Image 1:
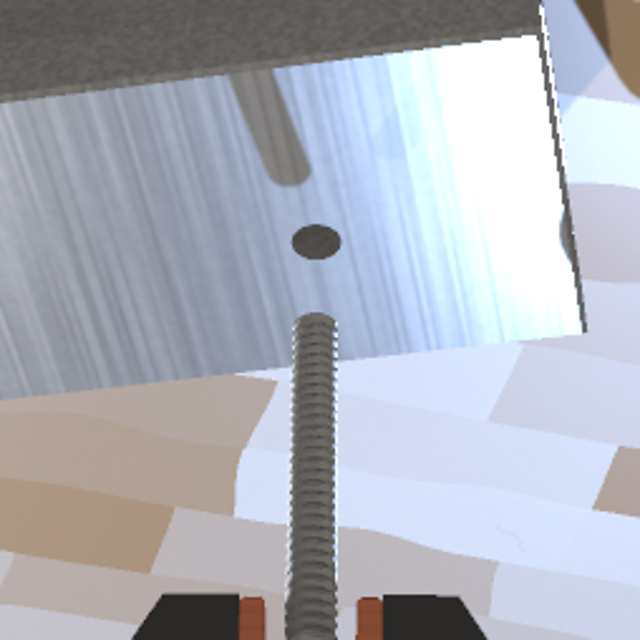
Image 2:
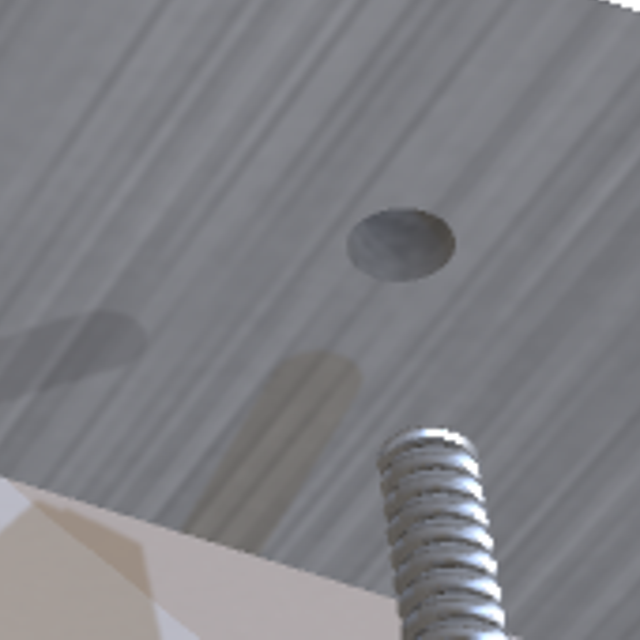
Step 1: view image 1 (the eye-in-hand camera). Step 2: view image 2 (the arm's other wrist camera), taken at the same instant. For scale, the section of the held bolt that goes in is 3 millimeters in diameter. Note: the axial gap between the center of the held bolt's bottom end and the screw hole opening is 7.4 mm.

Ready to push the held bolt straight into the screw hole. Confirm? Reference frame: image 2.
Yes. It's lined up and straight, so slide it straight in.
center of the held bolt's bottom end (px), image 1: (315, 326)
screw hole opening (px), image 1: (316, 242)
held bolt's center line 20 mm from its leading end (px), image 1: (311, 607)
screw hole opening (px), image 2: (400, 245)
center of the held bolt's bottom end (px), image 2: (427, 453)
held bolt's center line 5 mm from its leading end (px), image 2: (451, 610)
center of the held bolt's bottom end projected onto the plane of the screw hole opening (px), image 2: (396, 248)
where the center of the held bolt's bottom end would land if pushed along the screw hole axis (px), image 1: (316, 240)
